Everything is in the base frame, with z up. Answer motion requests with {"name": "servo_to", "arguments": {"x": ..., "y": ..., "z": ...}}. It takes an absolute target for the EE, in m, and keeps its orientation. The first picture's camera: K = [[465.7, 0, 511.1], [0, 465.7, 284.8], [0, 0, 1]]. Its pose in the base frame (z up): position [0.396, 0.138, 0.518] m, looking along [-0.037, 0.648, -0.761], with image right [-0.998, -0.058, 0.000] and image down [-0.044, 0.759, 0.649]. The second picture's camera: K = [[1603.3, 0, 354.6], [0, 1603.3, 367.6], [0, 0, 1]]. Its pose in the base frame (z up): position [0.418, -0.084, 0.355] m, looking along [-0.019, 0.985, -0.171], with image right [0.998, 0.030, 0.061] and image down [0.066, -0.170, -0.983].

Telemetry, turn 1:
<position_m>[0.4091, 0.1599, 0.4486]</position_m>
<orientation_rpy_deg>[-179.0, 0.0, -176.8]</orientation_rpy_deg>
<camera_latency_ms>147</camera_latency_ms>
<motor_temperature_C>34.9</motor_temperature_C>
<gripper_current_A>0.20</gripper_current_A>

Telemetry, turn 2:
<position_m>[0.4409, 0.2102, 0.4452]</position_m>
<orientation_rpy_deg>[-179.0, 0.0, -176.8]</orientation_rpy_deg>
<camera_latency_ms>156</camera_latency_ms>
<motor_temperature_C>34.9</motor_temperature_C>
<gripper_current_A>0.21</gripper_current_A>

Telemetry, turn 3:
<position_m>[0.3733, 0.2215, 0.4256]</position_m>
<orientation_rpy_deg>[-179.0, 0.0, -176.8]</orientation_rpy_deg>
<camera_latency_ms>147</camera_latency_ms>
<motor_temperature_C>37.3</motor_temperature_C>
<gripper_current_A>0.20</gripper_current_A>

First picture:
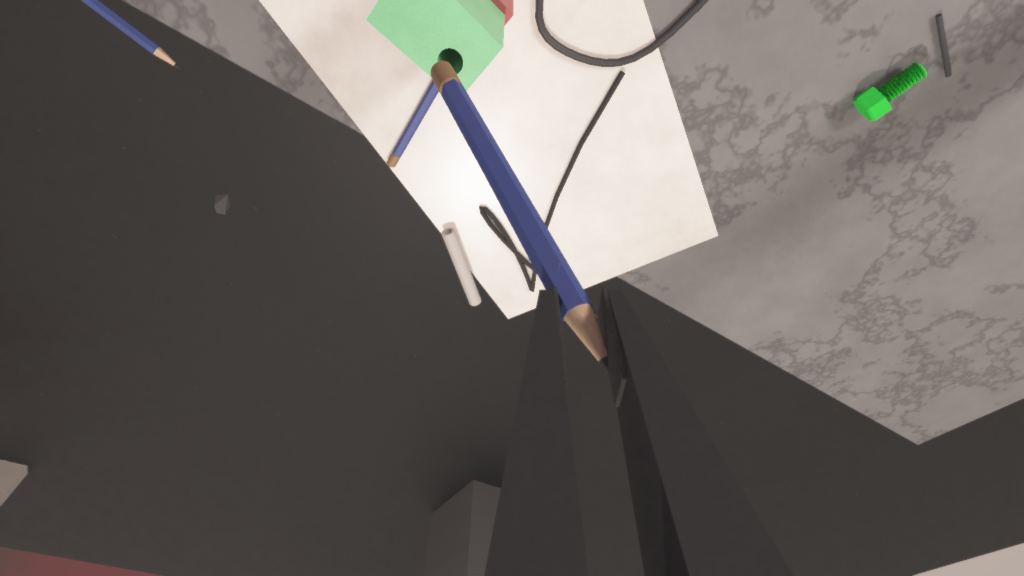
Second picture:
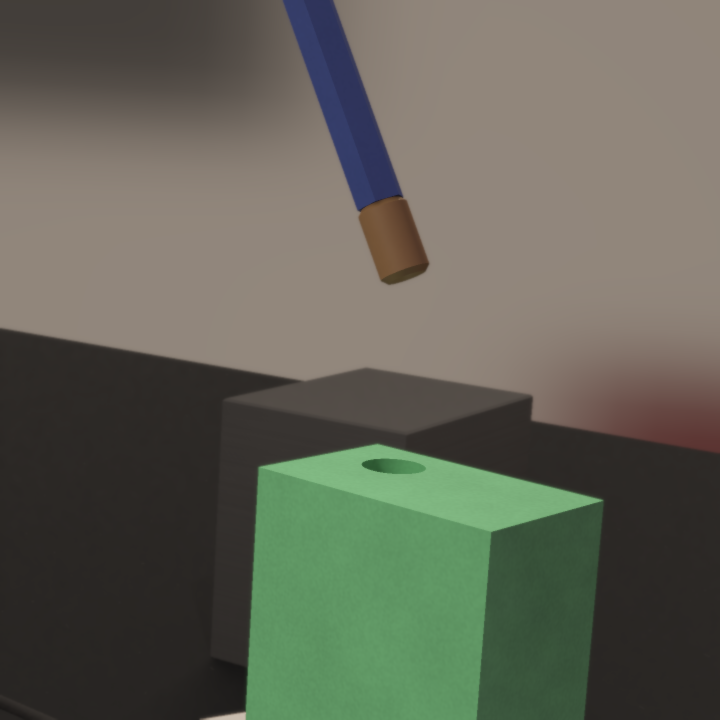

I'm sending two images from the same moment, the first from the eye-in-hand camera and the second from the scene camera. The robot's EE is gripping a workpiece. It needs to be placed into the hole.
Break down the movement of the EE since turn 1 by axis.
[-0.0358, 0.0616, -0.0230]
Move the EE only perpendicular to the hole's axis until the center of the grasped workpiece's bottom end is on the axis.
{"name": "servo_to", "arguments": {"x": 0.3733, "y": 0.2278, "z": 0.4256}}
